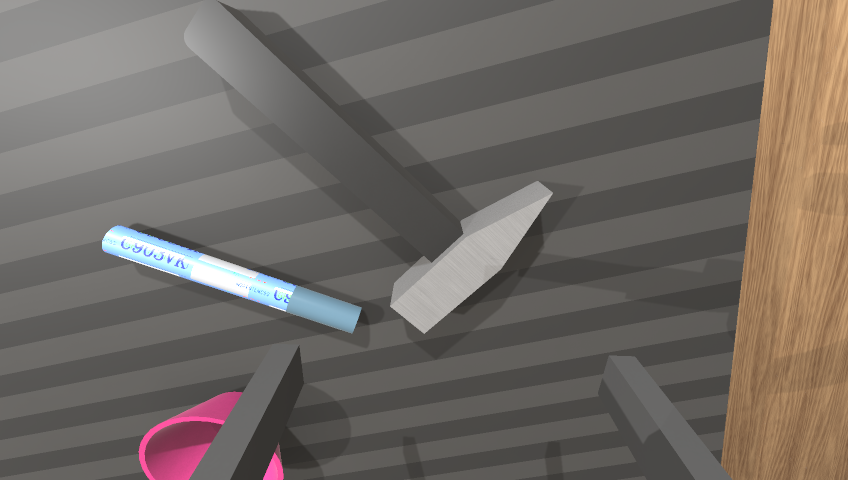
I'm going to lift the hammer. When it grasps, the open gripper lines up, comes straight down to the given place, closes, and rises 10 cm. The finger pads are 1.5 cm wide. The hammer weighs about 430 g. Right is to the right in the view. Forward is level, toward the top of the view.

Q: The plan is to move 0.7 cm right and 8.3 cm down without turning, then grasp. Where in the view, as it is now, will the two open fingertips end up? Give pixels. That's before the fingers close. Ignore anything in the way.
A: (368, 252) and (543, 258)

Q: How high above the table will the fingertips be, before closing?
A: 1.8 cm

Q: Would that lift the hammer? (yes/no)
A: yes
